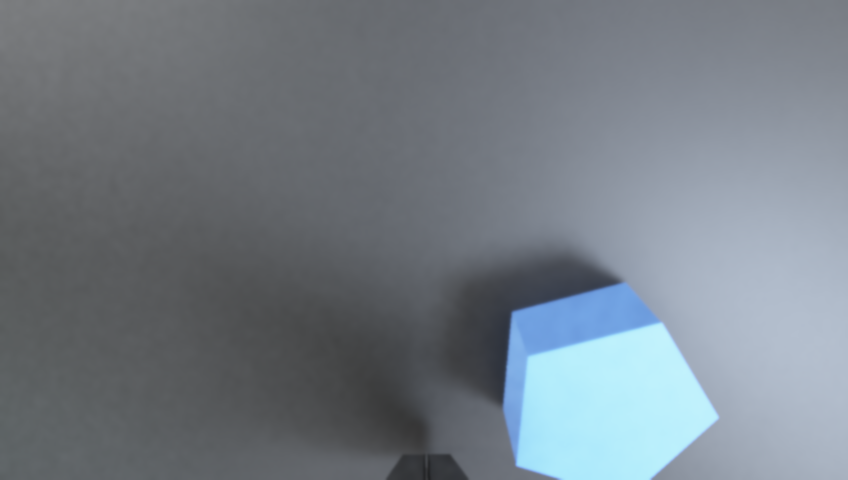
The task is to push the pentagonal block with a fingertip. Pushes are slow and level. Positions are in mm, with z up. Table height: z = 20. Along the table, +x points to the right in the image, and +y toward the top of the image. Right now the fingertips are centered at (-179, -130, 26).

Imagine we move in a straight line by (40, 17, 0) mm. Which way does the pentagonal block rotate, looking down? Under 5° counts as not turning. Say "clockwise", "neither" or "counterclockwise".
counterclockwise
